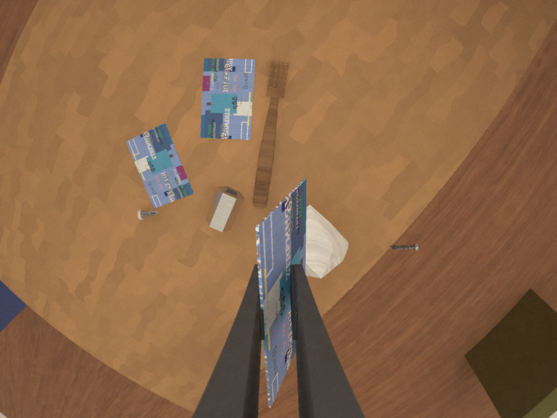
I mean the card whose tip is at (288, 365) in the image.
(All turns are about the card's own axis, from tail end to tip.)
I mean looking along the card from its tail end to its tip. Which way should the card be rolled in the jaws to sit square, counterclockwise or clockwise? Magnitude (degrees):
counterclockwise, 19°

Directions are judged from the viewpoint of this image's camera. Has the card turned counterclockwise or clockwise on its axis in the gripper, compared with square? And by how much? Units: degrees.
clockwise, 19°

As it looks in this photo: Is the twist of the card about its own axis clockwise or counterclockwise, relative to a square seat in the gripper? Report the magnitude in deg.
clockwise, 19°

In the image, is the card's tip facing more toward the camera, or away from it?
away

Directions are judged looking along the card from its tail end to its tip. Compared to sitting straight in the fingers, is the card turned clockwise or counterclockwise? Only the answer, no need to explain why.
clockwise
